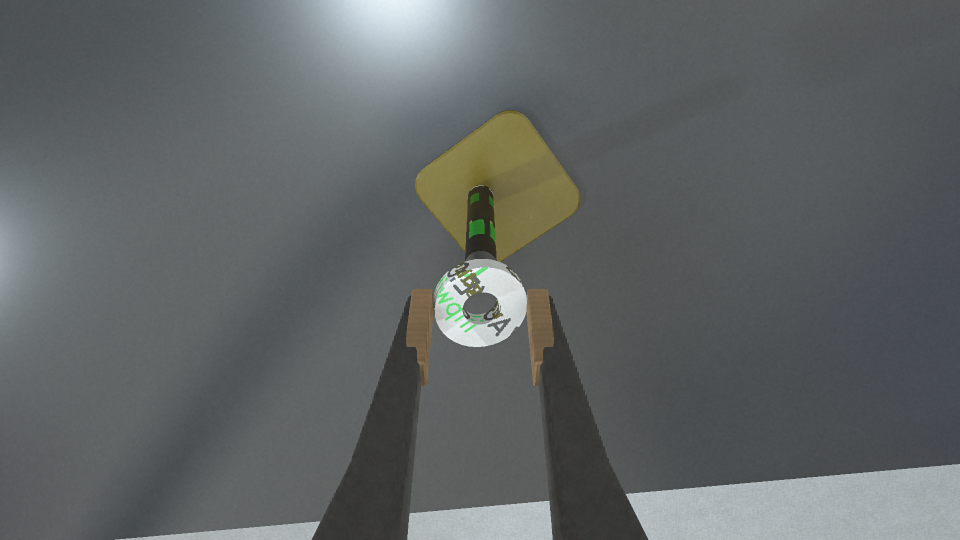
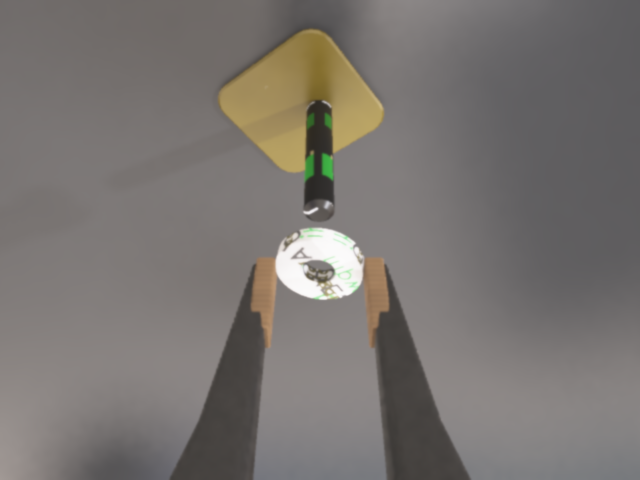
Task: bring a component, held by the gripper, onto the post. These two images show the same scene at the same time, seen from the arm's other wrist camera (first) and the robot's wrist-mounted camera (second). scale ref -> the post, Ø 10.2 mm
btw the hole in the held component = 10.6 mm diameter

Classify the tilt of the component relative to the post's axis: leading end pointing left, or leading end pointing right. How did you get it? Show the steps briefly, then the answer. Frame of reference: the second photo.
Leading end at (321, 258)
10 mm back along its center line: (316, 283)
If it were straight, that would be at (321, 283)
The difference has a component of 4.9 px left
At about 3.43 px/mm, that's 4.9 / 3.43 = 1.4 mm
Its tail end leans asin(1.4 / 10) = 8° that way, so its leading end points right
So: right
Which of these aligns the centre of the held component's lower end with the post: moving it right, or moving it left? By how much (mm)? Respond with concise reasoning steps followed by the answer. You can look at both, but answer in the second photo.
Leading end at (321, 258), post at (319, 214)
Gap along the axis ≈ 19.1 mm
Pushed straight on, it lands at (321, 214)
Its miss has a component of 2.0 px right
Scale that way ≈ 3.06 px/mm
Offset = 2.0 / 3.06 = 0.7 mm
So: left, 0.7 mm
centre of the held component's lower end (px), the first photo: (478, 298)
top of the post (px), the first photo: (480, 267)
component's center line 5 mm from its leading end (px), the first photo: (481, 308)
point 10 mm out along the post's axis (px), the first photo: (480, 283)
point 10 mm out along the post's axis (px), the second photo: (319, 236)
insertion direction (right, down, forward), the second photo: [0.00, -0.72, 0.69]
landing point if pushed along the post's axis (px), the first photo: (478, 267)
